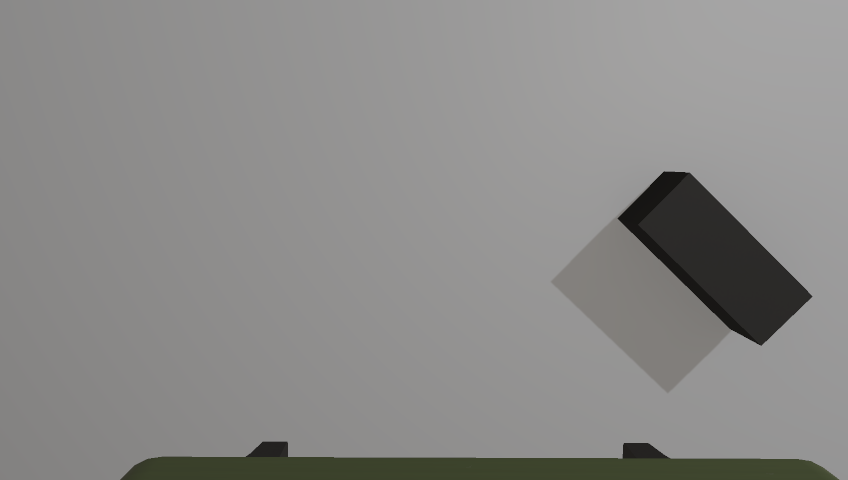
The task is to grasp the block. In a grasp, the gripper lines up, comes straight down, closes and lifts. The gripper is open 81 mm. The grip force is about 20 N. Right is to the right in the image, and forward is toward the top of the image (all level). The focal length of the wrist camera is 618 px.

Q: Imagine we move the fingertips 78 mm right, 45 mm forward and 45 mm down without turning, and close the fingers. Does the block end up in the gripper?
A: Yes.
